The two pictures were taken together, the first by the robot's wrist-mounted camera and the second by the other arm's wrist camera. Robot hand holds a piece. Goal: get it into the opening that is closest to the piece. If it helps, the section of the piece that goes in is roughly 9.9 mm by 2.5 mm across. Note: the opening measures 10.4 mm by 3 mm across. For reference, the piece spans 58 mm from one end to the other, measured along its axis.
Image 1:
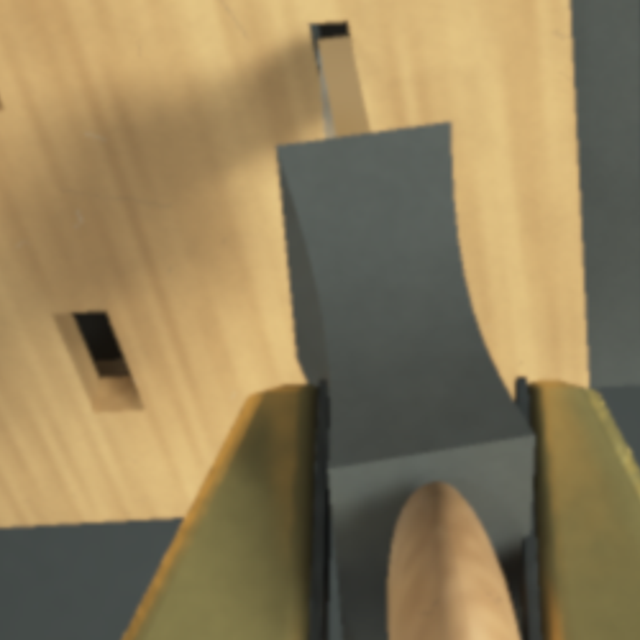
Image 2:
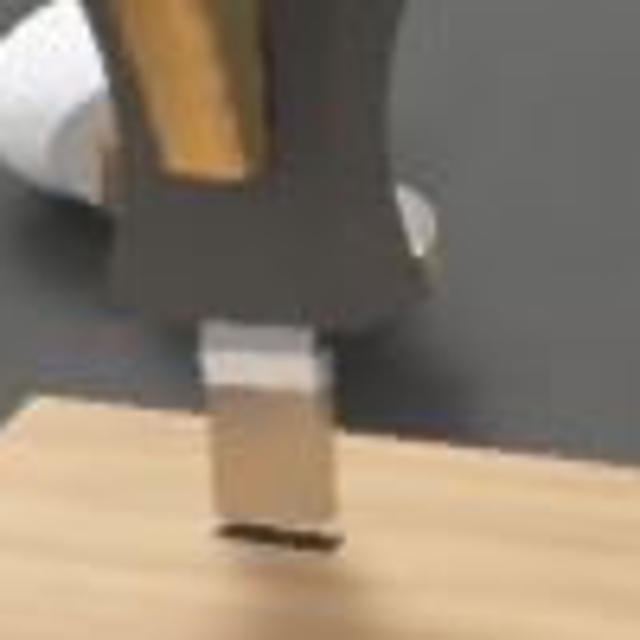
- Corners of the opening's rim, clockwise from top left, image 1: [308, 23], [347, 20], [363, 107], [326, 110]
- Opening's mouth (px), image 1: [336, 66]
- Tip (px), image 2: [276, 518]
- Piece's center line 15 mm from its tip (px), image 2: [264, 332]
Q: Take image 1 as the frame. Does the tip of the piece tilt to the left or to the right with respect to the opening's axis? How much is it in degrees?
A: 9 deg left
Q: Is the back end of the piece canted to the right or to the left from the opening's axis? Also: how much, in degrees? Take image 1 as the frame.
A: 9 deg right
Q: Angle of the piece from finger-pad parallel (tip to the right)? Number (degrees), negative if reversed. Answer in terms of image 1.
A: -10
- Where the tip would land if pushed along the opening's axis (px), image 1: [336, 65]
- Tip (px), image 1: [336, 81]
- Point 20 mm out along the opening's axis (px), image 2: [262, 304]
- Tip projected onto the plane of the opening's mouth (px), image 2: [277, 536]
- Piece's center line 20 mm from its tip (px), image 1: [376, 278]
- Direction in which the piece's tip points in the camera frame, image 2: [0.08, 0.92, 0.38]
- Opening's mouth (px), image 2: [278, 536]
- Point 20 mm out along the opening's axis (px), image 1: [329, 279]
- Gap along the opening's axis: 1.7 mm
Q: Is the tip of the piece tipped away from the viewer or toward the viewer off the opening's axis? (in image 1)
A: Away
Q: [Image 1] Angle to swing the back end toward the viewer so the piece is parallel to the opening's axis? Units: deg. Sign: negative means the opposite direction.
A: -6
